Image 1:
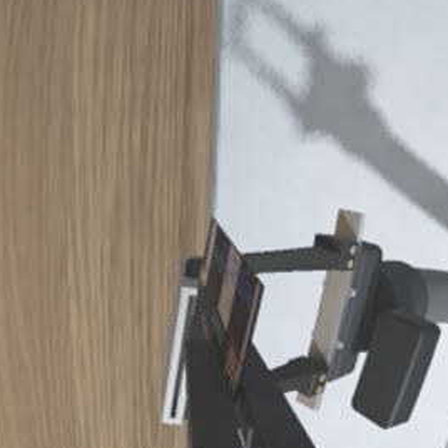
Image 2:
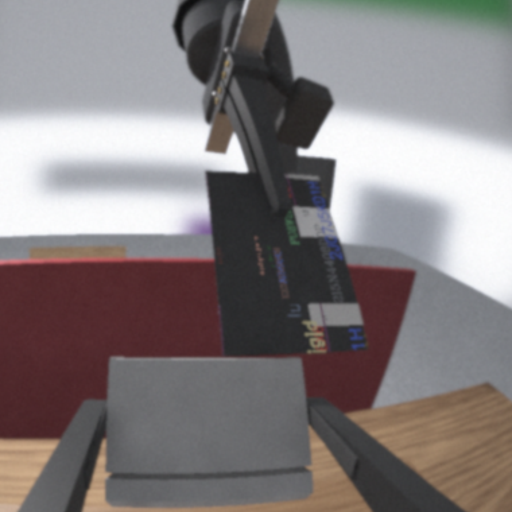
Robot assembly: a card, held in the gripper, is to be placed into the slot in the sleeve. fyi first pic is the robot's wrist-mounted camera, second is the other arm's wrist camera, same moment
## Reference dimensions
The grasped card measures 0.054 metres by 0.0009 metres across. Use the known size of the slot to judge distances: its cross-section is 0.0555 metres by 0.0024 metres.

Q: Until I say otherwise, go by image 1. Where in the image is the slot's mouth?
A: (182, 360)
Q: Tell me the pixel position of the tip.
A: (199, 286)
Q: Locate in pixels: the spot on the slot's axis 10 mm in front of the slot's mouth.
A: (183, 371)
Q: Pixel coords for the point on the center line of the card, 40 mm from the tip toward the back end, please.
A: (209, 327)
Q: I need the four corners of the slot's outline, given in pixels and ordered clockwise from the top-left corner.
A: (189, 295), (195, 296), (175, 418), (169, 417)
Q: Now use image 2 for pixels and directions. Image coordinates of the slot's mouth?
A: (206, 362)
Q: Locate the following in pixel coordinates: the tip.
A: (300, 353)
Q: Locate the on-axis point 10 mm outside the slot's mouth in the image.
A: (205, 334)
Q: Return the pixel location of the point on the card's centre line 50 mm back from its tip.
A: (278, 234)
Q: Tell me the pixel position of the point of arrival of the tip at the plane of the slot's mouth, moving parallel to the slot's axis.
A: (301, 359)
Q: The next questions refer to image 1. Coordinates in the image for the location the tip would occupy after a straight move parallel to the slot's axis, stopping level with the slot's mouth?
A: (198, 285)
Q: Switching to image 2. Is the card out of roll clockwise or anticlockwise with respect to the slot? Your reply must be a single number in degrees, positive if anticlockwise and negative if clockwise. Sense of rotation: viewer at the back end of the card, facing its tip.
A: -2
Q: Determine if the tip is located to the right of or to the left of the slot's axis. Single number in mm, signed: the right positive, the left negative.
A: 31
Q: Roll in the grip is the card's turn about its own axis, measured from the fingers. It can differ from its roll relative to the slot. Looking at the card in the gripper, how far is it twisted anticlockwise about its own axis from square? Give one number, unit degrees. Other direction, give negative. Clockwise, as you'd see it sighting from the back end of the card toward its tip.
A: -8
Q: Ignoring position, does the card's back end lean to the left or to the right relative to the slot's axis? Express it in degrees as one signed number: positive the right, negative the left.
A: -1
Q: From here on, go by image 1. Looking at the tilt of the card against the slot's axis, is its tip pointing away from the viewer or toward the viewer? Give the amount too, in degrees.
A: toward, 1°
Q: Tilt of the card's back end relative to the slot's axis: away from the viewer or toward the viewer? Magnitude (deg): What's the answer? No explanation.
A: away, 1°
